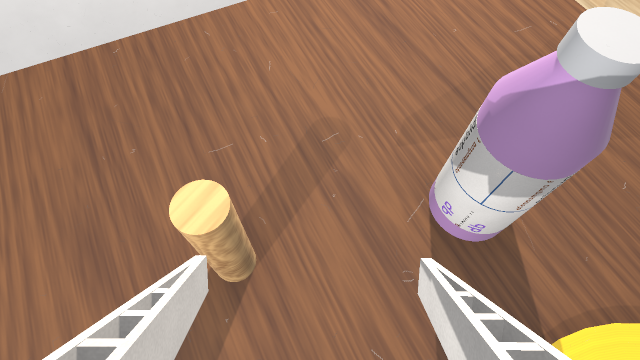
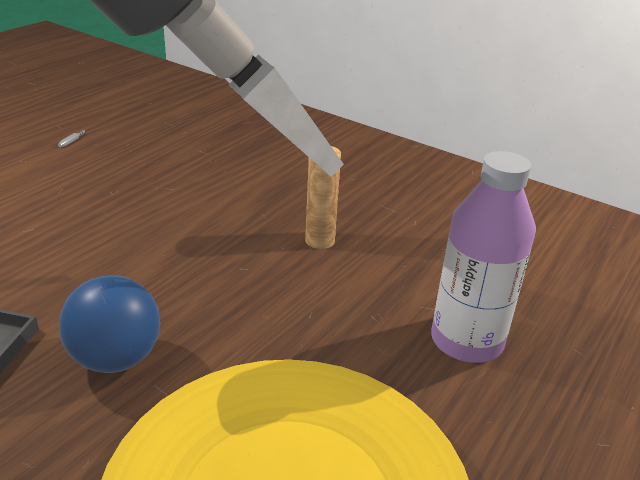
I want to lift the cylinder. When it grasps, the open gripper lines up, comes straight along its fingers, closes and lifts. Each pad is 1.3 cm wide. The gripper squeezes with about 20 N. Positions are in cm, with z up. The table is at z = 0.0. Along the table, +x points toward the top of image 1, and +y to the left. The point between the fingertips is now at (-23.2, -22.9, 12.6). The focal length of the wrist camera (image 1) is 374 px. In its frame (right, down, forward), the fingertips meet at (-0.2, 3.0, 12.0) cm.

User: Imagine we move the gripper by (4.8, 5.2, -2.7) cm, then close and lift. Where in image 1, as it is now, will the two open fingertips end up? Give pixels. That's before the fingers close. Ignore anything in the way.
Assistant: (118, 179) and (273, 182)

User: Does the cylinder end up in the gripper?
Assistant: No

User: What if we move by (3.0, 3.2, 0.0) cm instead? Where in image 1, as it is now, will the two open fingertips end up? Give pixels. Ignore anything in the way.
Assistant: (129, 188) and (319, 191)

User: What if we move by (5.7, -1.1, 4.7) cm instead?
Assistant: (233, 28) and (473, 33)

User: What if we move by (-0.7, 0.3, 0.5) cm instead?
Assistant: (190, 291) and (417, 294)

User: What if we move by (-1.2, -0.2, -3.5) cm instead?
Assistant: (230, 327) and (405, 329)

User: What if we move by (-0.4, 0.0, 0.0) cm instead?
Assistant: (205, 284) and (420, 287)

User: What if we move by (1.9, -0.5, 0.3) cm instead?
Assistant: (229, 214) and (429, 216)

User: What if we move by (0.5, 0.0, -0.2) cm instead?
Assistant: (211, 258) and (415, 260)
